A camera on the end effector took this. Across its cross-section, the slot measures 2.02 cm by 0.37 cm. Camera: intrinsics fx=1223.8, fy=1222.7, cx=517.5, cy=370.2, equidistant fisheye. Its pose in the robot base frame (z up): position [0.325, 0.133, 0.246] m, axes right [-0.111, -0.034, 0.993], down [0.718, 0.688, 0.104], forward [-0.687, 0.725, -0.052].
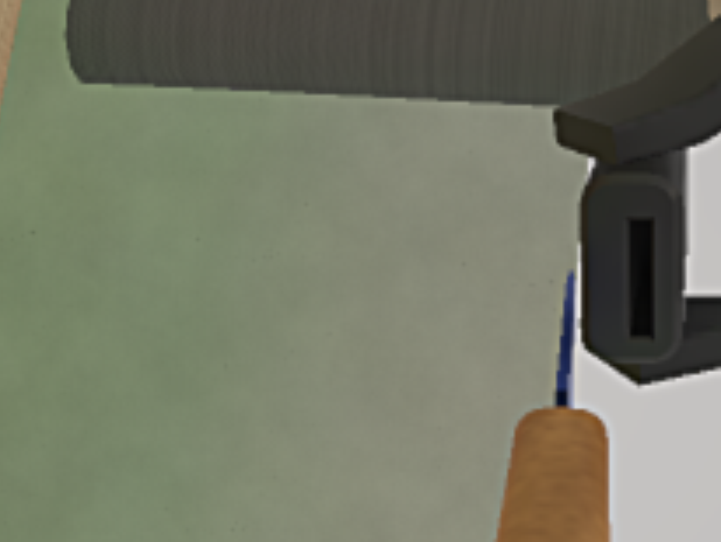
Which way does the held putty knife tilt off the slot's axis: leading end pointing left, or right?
Left
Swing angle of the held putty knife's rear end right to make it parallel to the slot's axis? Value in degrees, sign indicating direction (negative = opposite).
-4
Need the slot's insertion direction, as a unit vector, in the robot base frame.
[-0.91, 0.41, 0.06]
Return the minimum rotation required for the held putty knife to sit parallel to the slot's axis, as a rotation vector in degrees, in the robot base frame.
[2, 4, 3]
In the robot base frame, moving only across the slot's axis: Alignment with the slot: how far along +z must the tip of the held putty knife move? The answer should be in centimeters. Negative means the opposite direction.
1.0
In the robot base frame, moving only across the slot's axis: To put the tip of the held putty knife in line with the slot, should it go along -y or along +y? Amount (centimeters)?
0.7 cm -y
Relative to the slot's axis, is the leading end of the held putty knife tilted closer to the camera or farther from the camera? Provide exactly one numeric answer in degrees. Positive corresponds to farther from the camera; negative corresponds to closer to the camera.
4
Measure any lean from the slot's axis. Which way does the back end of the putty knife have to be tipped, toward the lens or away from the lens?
Away from the lens
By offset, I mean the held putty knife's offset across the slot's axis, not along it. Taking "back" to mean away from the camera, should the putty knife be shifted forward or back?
forward
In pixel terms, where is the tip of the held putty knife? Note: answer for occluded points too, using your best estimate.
x=571, y=324
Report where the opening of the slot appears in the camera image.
x=639, y=281
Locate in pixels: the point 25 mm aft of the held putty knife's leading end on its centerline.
x=567, y=374
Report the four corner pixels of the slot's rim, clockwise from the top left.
x=627, y=221, x=650, y=221, x=651, y=339, x=628, y=339
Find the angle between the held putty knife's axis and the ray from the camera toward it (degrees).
17
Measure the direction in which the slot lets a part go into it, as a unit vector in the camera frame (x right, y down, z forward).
[0.14, -0.37, 0.92]
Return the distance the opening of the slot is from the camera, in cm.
20.0 cm
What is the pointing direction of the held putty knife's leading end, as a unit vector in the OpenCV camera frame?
[0.06, -0.33, 0.94]
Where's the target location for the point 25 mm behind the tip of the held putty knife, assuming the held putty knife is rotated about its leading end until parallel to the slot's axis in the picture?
x=553, y=381
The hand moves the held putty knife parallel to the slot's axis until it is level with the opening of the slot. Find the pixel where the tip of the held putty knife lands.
x=572, y=318
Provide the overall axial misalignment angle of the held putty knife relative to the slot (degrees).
5
